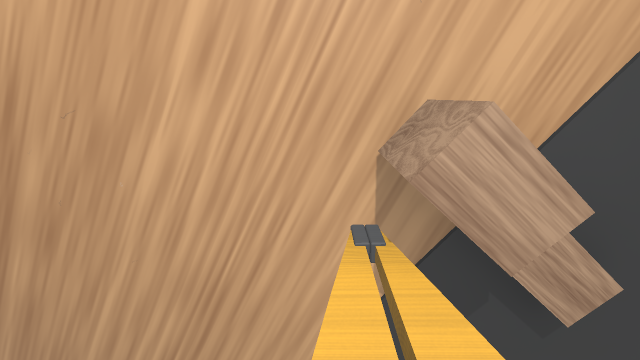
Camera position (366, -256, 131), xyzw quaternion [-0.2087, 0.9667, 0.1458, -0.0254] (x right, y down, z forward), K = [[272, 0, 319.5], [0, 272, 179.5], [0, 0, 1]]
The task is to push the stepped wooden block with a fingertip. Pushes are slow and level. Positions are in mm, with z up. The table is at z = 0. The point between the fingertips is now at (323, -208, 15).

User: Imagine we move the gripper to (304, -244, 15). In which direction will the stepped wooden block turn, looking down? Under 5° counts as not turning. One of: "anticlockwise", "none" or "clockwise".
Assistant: clockwise

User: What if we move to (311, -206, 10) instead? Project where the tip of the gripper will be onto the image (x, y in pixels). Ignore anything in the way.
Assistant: (382, 240)
